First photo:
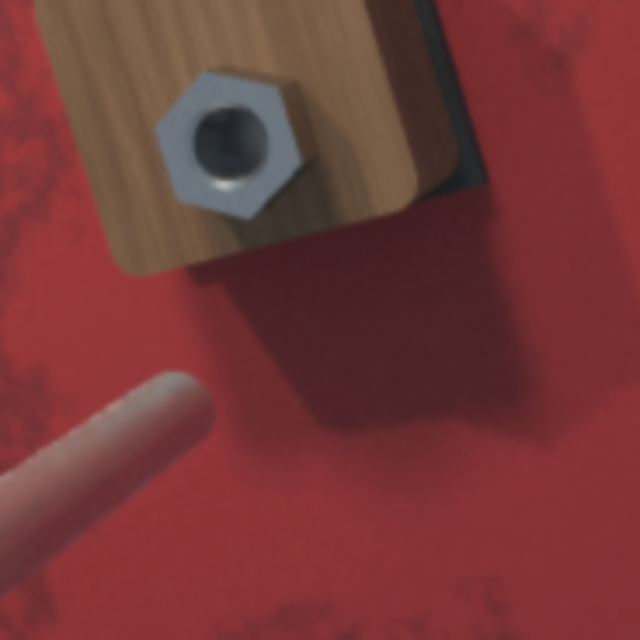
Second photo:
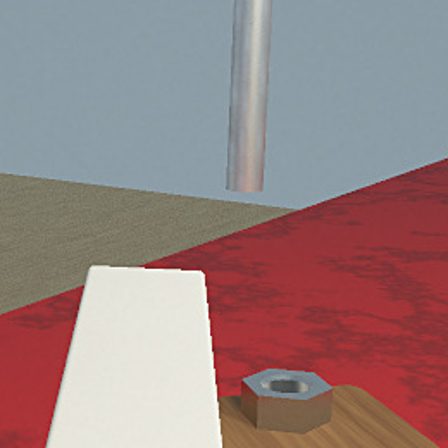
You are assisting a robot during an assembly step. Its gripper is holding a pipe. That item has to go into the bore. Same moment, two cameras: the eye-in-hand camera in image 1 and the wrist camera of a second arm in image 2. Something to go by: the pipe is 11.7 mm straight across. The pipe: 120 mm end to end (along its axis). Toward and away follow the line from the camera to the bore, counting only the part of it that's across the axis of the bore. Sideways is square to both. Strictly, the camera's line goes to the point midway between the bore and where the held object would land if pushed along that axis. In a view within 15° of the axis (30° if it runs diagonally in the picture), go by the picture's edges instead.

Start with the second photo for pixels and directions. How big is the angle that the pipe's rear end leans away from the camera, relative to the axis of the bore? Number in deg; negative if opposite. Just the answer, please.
0

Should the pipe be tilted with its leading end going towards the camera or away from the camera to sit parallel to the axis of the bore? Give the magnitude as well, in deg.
0 degrees

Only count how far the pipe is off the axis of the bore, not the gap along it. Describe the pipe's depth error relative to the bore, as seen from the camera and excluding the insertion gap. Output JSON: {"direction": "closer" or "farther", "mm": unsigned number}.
{"direction": "farther", "mm": 29.8}

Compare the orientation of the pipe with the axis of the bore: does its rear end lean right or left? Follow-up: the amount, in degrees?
1 degree right

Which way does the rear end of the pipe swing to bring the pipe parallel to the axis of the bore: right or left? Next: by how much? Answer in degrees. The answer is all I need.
1 degree left

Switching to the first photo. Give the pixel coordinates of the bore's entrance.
x=225, y=145

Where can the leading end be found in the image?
x=177, y=409

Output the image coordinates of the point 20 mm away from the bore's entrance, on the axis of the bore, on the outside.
x=181, y=163

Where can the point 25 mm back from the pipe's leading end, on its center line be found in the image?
x=101, y=464

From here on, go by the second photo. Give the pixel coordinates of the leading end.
x=244, y=189

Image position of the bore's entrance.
x=286, y=383

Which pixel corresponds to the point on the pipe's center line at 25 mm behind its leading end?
x=248, y=109

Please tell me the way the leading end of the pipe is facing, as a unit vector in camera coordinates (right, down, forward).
[-0.03, 0.96, 0.27]

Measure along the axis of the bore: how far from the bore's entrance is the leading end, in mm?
54.0 mm

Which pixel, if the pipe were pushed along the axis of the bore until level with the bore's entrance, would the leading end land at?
x=238, y=349

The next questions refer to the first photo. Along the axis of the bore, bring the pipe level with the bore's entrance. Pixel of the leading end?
x=298, y=319
